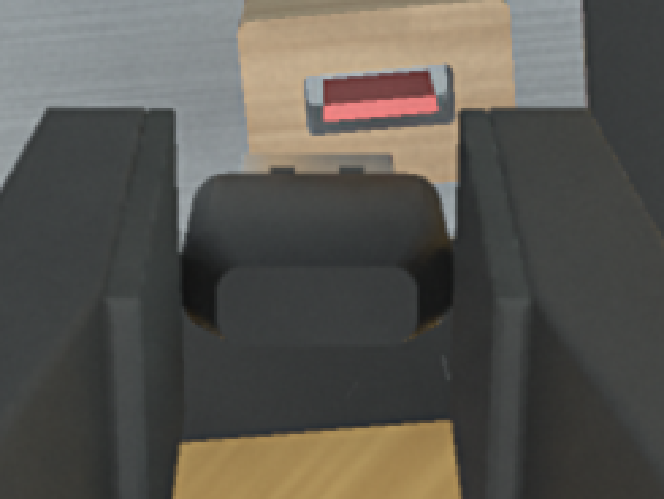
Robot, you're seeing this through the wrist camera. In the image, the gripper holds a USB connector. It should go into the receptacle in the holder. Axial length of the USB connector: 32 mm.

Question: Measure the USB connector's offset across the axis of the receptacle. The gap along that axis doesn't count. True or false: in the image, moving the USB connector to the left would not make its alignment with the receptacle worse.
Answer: False
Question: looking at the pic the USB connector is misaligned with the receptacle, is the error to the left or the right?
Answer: to the left
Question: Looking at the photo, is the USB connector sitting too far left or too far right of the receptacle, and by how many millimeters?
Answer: Too far left, 5 mm
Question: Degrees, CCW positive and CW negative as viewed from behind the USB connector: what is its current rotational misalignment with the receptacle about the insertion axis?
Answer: -5°
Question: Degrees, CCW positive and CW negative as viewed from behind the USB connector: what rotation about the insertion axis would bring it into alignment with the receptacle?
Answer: 5°
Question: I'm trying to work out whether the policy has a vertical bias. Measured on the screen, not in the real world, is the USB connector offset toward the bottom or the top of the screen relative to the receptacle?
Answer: Bottom
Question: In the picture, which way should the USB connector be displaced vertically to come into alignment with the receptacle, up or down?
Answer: Up
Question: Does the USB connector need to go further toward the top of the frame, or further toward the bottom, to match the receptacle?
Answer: Further toward the top
